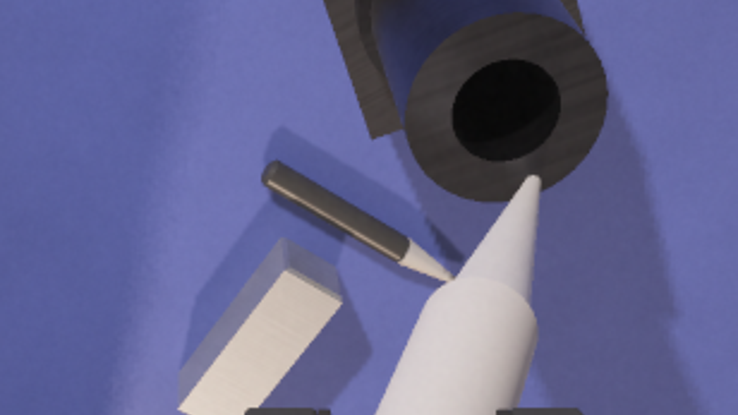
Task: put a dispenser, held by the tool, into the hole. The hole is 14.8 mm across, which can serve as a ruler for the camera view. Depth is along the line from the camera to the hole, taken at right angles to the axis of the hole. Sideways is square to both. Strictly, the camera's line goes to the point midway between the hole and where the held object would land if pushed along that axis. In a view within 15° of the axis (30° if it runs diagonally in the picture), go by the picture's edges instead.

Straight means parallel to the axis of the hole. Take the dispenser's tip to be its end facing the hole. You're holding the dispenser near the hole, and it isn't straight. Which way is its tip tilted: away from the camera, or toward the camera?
away
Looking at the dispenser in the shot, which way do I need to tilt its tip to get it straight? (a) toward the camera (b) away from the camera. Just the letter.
a
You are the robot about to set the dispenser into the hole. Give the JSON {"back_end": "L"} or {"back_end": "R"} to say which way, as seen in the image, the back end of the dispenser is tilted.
{"back_end": "L"}
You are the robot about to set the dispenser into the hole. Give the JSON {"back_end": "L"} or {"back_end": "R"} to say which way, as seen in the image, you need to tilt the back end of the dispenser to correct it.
{"back_end": "R"}
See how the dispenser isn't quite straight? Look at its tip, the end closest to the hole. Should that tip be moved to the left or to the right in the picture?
Left
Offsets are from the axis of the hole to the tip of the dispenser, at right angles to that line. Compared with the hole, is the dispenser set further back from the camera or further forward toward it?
Further back
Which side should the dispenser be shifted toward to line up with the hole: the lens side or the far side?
the lens side
